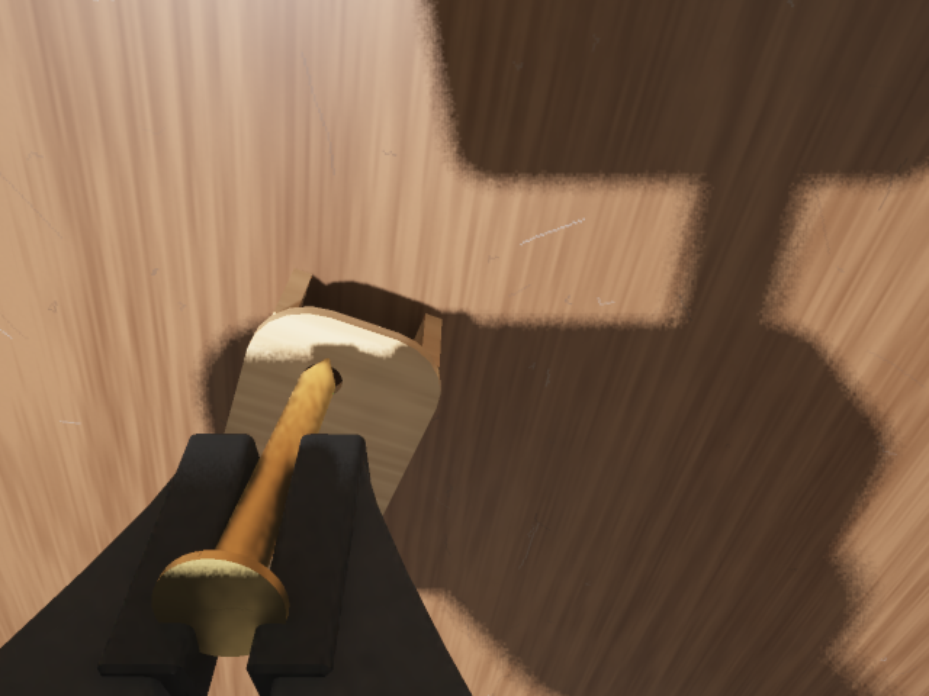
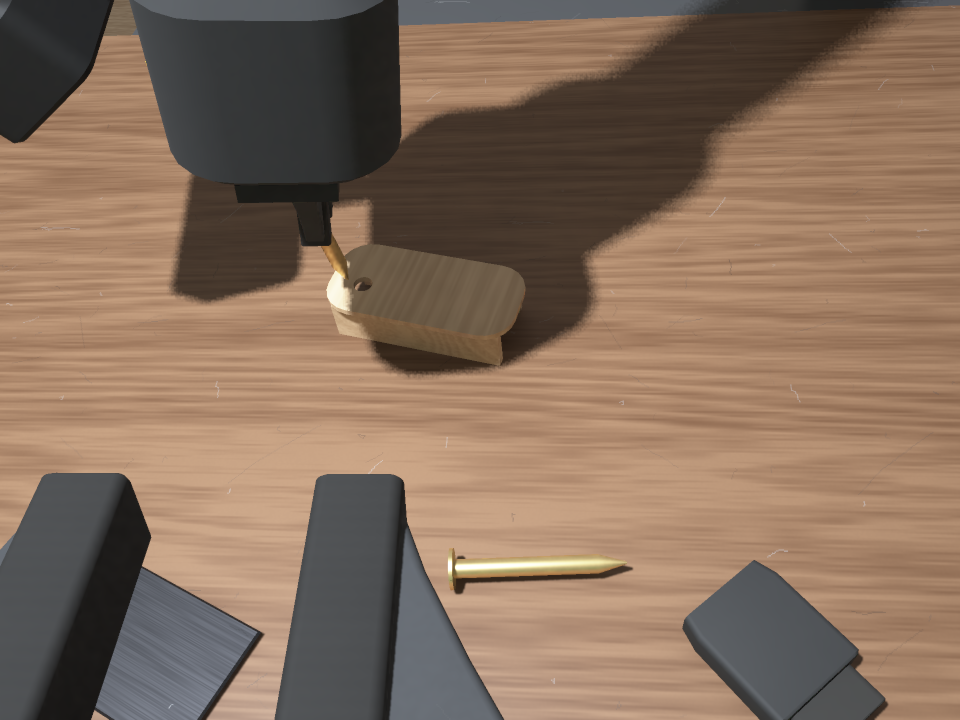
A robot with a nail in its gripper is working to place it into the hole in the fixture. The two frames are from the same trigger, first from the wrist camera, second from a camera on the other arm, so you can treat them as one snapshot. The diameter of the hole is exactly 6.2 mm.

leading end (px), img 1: (327, 360)
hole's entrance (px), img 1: (322, 380)
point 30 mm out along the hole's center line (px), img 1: (275, 538)
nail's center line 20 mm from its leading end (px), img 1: (295, 434)
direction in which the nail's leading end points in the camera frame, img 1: [0.00, -0.42, 0.91]
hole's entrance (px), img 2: (362, 284)
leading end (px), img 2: (347, 279)
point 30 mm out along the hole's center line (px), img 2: (344, 215)
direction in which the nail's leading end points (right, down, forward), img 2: [0.24, 0.59, 0.77]
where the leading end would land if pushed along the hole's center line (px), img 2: (348, 282)
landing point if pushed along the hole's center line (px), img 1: (329, 354)
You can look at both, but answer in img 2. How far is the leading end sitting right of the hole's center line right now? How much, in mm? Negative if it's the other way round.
-4.3
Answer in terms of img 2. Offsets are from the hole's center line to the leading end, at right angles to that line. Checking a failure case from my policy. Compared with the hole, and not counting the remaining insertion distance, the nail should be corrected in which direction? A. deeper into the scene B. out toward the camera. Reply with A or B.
B
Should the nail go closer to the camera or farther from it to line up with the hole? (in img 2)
Closer
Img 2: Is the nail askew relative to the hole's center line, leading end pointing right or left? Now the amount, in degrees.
9 degrees right
